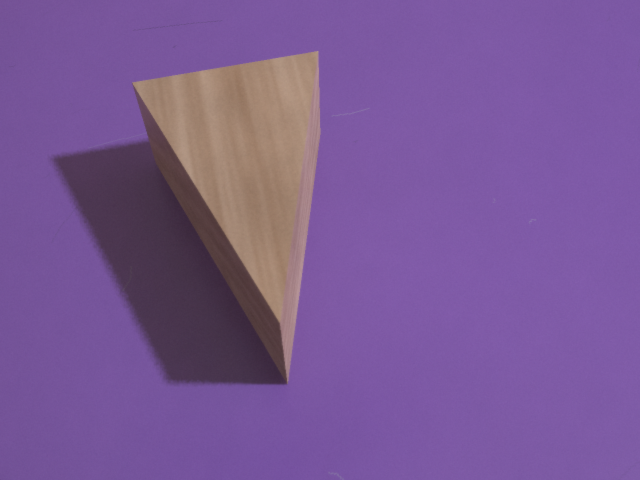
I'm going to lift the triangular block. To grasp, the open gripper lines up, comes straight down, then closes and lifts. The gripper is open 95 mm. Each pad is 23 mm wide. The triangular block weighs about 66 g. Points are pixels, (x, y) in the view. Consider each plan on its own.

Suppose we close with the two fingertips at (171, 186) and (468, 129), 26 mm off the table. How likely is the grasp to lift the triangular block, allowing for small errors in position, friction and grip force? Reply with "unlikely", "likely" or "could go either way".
could go either way

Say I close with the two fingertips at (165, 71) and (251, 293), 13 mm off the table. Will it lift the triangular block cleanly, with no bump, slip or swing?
No.

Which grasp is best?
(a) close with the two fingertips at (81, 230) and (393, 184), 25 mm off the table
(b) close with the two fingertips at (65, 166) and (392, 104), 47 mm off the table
(a)

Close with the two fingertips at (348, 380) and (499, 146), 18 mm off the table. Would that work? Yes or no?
No
